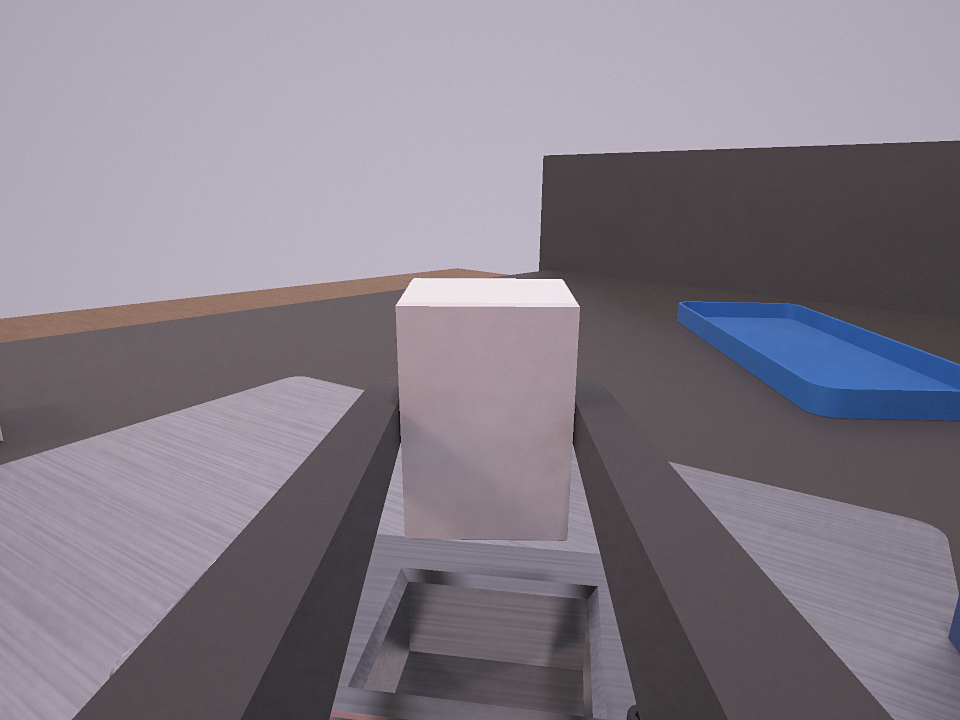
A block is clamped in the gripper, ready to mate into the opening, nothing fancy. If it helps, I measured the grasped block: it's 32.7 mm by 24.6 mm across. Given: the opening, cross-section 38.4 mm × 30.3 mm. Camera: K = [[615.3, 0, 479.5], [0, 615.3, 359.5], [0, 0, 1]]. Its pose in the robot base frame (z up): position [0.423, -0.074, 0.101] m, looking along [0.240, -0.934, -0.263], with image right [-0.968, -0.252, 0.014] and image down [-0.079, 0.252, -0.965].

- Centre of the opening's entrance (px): (487, 630)
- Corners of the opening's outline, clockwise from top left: (408, 573), (588, 591), (593, 707), (362, 679)
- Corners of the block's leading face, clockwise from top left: (420, 481), (552, 482), (564, 540), (408, 539)
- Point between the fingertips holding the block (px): (487, 391)
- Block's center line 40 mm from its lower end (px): (487, 333)
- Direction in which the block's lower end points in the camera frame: [0.00, 0.95, 0.31]
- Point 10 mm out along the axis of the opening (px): (488, 584)

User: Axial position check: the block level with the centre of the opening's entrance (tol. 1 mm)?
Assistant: No
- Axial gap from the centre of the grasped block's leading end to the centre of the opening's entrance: 12 mm
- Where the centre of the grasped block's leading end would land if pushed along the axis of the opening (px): (485, 557)

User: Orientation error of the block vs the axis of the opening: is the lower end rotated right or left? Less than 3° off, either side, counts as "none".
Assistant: none

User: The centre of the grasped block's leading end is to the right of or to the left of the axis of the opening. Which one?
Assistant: Left

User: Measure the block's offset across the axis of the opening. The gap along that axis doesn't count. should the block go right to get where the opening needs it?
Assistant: yes

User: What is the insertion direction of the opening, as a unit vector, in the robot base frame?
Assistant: [0.00, 0.00, -1.00]

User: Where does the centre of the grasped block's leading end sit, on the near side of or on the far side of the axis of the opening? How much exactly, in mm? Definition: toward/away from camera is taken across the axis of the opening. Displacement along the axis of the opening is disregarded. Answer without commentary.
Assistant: Far side, 24 mm

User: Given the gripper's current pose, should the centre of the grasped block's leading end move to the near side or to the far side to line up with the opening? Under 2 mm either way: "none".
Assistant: Near side

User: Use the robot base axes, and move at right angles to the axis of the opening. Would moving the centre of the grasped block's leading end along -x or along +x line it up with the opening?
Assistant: -x

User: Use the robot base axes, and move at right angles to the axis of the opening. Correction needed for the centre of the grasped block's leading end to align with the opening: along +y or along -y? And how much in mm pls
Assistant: +y, 23 mm

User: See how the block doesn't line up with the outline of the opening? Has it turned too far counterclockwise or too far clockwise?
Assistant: counterclockwise

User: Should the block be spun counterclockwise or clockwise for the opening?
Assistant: Clockwise

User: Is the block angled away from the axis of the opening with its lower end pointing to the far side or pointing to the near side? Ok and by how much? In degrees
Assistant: Far side, 3°

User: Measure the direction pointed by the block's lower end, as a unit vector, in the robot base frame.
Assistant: [0.00, -0.05, -1.00]
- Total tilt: 3°
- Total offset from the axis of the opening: 24 mm
